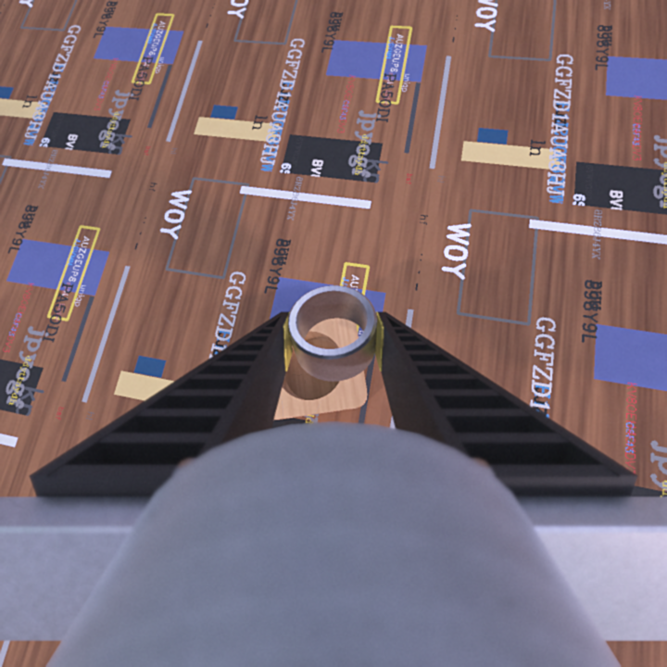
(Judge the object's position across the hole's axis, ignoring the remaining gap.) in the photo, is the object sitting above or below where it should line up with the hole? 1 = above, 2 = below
1
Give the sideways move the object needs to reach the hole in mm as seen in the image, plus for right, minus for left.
-16.7 mm
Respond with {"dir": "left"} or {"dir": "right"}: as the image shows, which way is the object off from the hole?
{"dir": "right"}
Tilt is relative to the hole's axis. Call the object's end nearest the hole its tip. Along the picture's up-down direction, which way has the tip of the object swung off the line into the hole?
Downward
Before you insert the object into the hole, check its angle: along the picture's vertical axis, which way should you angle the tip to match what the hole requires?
Up
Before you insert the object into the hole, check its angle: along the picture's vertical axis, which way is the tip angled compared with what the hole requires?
Down
